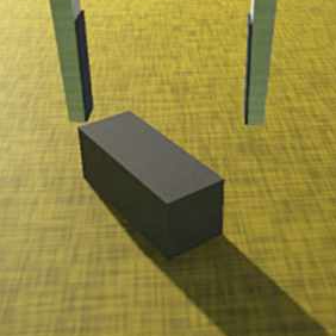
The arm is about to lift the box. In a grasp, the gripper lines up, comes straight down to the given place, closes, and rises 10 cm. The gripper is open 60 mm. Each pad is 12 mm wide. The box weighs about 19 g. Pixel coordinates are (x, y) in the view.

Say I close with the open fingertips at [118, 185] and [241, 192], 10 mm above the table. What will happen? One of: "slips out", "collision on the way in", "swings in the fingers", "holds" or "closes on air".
collision on the way in
